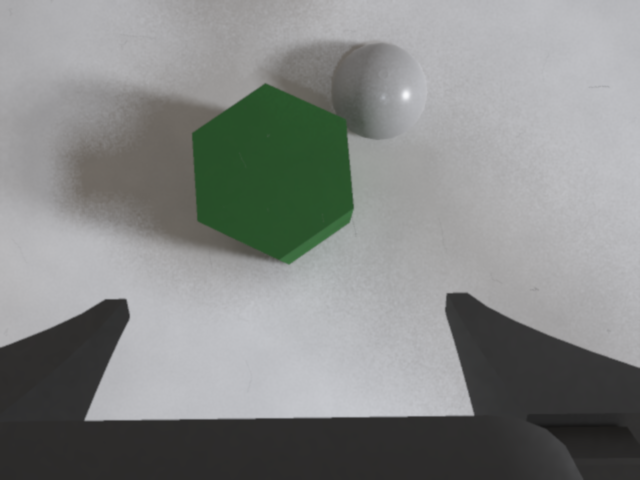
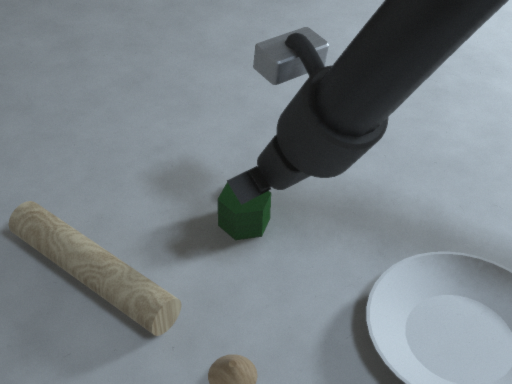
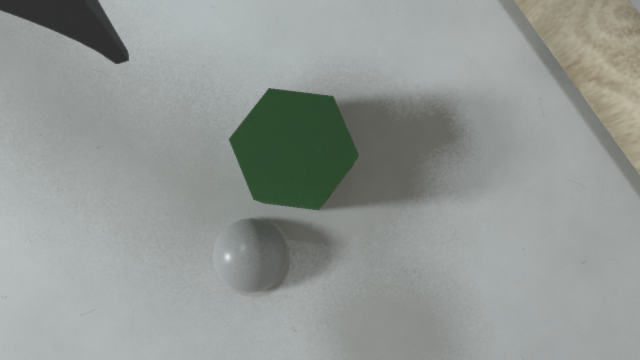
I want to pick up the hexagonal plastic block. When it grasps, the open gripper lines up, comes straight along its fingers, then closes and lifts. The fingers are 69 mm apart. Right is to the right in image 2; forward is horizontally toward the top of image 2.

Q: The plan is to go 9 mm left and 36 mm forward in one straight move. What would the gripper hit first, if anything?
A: Nothing
